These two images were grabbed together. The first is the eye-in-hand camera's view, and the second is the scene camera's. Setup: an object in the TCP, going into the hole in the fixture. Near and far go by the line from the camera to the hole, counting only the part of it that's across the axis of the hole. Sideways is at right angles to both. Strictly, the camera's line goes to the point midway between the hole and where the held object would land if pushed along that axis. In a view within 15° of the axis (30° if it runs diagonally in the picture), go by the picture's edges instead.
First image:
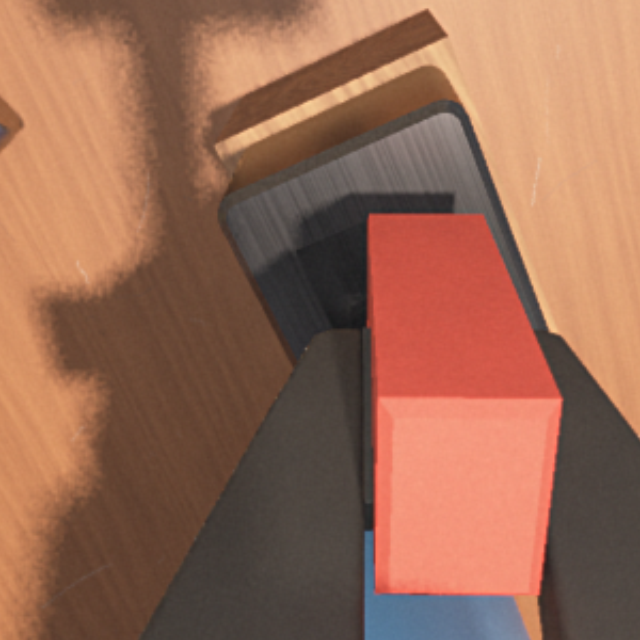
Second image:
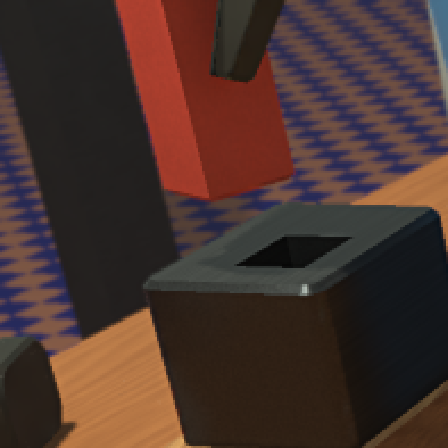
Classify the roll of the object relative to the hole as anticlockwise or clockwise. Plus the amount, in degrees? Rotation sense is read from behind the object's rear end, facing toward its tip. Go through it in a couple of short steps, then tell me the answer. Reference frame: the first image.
Across its tip, its midline runs from (376,284) to (468,284)
Matched to the hole, that would run from (380,301) to (465,267)
So it's rolled about 24° clockwise
Answer: clockwise, 24°
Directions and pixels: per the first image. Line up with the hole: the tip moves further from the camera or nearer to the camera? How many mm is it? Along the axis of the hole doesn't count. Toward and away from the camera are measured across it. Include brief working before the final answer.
The first image: tip at (422,284), hole at (369,291)
The second image: tip at (231,186), hole at (294,251)
Let g be the gap along the axis, d the offset away from the first image's camera, and s the offset to the right in the first image
s ≈ 6.8 mm
In the first image it looks -0.5 mm out along the axis: 0.36 g + 0.93 d - 0.07 s = -0.5
In the second image it looks 12.4 mm out along the axis: 0.96 g + 0.18 d + 0.2 s = 12.4
Solving: g = 12.4 mm, d = -4.8 mm
Answer: further, 4.8 mm
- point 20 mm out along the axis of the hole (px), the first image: (372,352)
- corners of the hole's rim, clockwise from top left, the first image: (294,250), (390,209), (441,329), (350,365)
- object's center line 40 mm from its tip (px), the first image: (453,453)
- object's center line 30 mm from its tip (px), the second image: (189,11)
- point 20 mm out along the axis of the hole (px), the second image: (268,139)
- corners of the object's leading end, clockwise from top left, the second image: (174,193), (249,171), (287,179), (212,202)
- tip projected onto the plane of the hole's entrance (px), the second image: (247,254)
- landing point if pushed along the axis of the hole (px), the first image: (416,252)
